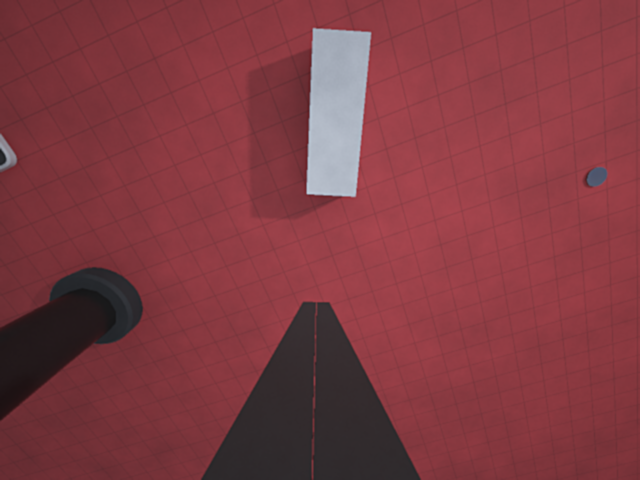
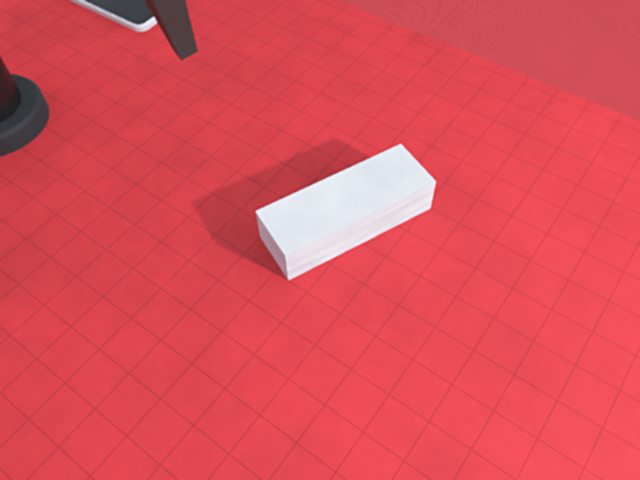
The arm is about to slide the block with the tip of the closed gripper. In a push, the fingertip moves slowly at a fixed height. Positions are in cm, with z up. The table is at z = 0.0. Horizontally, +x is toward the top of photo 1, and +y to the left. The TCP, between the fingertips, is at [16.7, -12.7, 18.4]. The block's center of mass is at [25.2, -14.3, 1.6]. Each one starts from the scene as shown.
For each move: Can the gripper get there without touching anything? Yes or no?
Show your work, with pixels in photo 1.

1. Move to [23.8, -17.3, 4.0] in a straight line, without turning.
Path of the gripper's tip: [316, 310] to [372, 136]
Height above the table: 18.4 cm to 4.0 cm
Nothing is in the way.
Answer: Yes

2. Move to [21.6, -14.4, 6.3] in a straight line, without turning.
Path of the gripper's tip: [316, 310] to [339, 164]
Height above the table: 18.4 cm to 6.3 cm
Nothing is in the way.
Answer: Yes
